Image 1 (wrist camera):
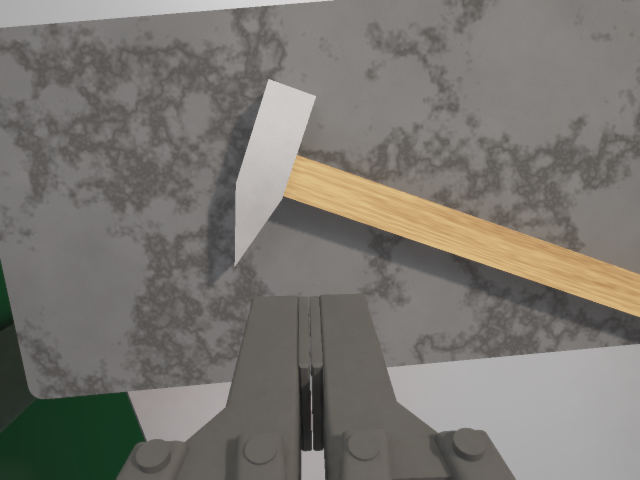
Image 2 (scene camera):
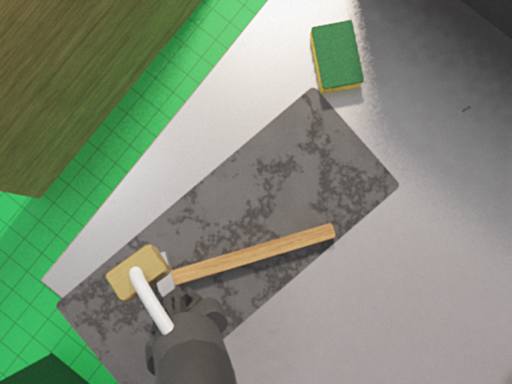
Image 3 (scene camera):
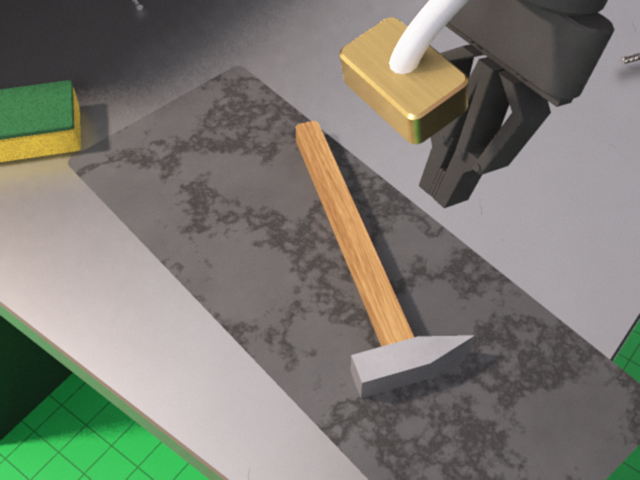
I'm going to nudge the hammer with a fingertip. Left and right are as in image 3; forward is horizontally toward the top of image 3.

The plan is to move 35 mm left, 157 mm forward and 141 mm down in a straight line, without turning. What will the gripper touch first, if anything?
Nothing
